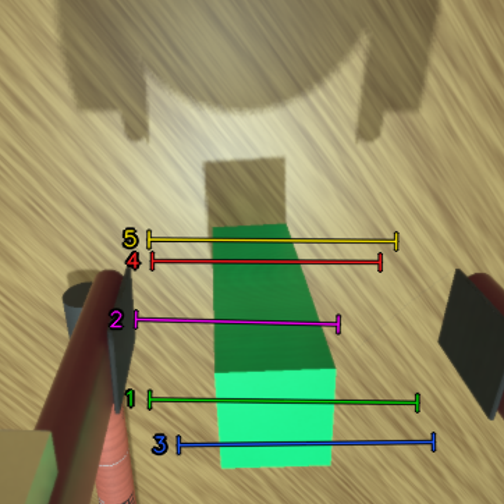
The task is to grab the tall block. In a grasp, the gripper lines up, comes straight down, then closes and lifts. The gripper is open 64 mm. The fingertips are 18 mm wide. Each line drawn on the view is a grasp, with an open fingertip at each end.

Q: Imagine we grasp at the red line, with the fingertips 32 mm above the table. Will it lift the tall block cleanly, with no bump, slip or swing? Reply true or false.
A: true
